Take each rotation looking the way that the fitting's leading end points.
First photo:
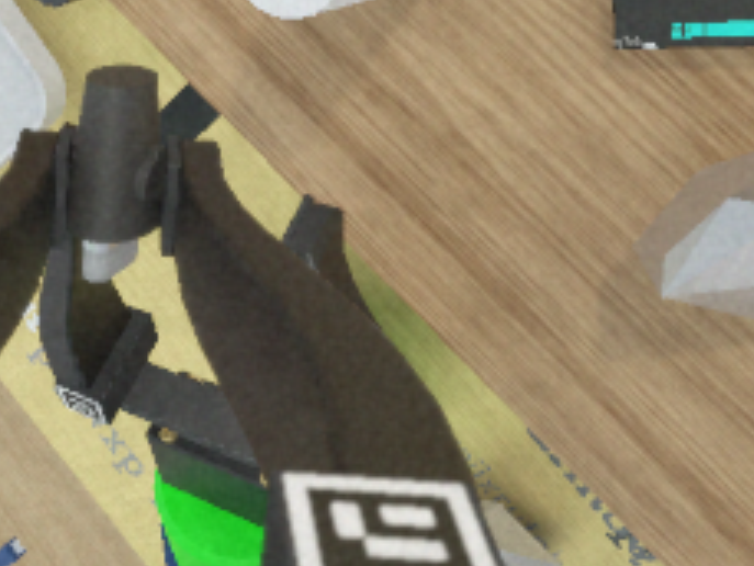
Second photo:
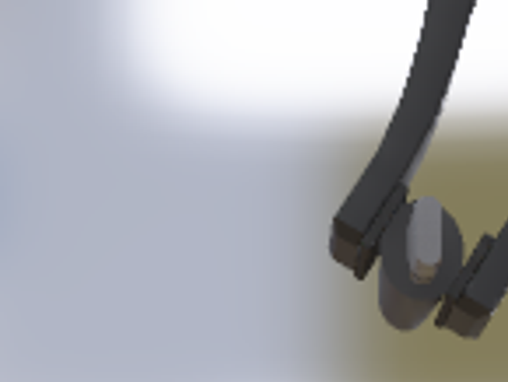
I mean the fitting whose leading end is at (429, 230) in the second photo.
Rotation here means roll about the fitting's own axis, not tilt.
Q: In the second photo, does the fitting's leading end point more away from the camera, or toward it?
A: toward

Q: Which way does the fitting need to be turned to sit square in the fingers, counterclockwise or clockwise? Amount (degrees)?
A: counterclockwise, 31°

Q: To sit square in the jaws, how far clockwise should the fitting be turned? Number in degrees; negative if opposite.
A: -31
